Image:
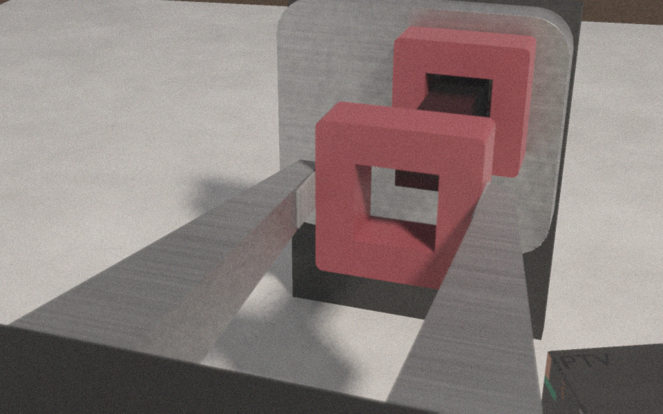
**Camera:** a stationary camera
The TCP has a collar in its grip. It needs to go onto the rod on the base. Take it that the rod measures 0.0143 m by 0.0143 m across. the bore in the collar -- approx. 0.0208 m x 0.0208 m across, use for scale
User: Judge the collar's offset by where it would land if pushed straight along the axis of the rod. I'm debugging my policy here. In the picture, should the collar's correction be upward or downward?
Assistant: Upward
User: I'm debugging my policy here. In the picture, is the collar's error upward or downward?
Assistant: Downward
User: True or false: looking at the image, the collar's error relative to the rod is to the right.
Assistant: False
